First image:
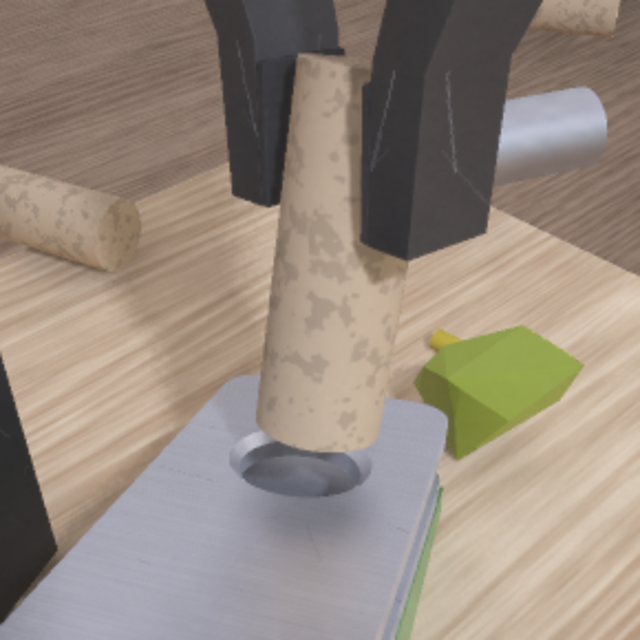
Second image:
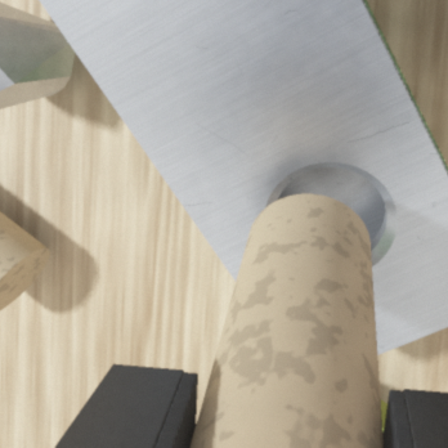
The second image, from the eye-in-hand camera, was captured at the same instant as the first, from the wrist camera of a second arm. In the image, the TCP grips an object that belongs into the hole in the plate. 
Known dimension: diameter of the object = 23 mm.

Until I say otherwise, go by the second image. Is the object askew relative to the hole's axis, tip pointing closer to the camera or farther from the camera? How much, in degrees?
closer, 3°
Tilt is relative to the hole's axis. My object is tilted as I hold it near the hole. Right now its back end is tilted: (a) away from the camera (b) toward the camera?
a
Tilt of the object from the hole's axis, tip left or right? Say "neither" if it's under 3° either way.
neither
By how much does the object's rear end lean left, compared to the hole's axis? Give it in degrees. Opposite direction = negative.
1
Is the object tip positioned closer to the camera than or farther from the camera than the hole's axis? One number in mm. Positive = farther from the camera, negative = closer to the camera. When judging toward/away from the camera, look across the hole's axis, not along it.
-0.4
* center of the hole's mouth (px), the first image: [300, 459]
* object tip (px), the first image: [317, 423]
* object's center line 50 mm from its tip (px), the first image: [356, 150]
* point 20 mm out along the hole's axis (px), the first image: [308, 364]
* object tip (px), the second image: [309, 246]
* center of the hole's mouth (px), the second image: [330, 223]
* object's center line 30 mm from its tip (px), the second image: [296, 375]
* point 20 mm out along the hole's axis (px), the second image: [329, 282]
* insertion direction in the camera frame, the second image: [0.01, -0.37, 0.93]
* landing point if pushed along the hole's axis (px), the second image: [311, 221]
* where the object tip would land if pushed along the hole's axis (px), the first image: [313, 468]
